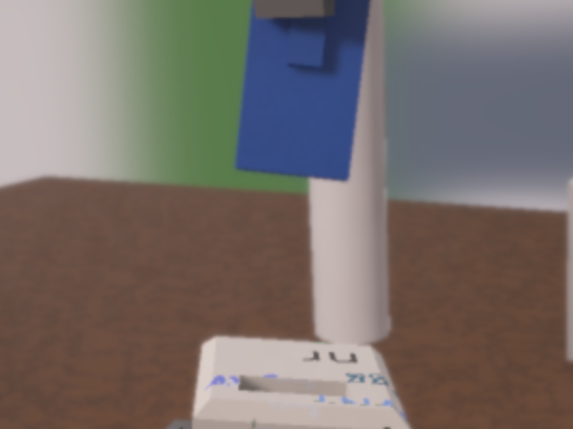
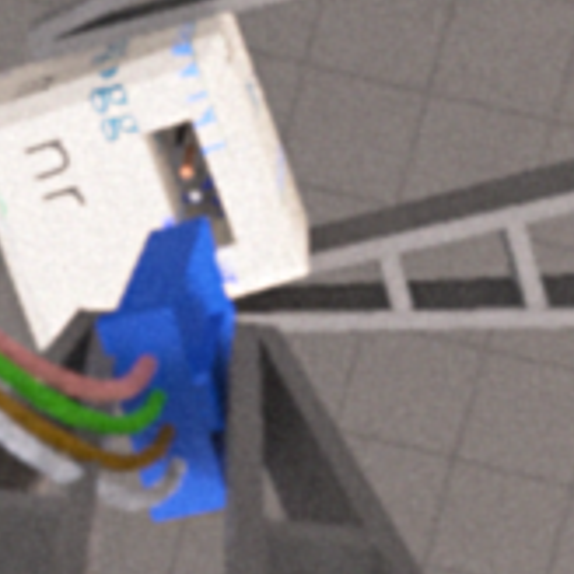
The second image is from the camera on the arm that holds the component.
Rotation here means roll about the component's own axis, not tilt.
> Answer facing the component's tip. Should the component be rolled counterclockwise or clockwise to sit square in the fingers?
Counterclockwise
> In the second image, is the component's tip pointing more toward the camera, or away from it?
Away
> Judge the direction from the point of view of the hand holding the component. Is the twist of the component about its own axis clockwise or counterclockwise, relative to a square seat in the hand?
Counterclockwise
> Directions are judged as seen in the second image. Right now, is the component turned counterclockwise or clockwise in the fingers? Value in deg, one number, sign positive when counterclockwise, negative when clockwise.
20
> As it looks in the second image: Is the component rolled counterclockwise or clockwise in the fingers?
Counterclockwise
